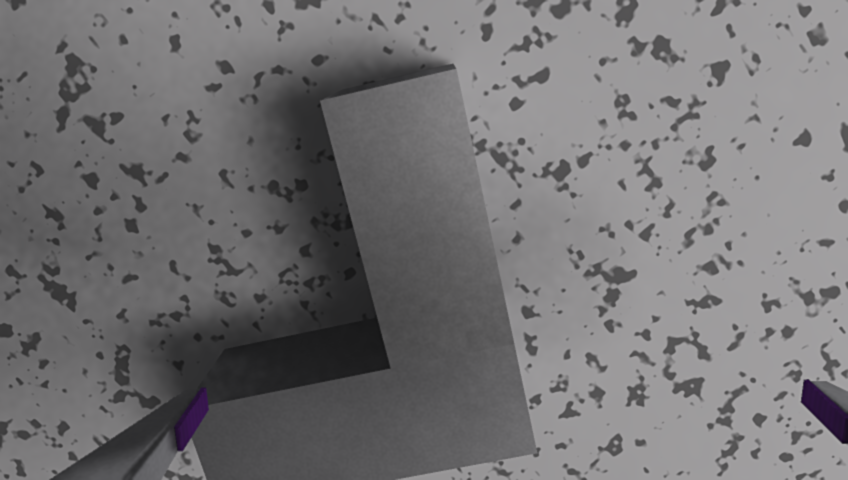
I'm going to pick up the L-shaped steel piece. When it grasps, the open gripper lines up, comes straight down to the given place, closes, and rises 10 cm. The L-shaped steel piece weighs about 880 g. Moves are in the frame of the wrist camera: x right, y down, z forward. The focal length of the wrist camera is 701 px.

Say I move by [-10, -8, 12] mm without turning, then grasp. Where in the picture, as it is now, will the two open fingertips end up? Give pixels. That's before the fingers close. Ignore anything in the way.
[179, 344] and [719, 335]

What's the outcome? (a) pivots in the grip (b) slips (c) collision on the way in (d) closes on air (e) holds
d
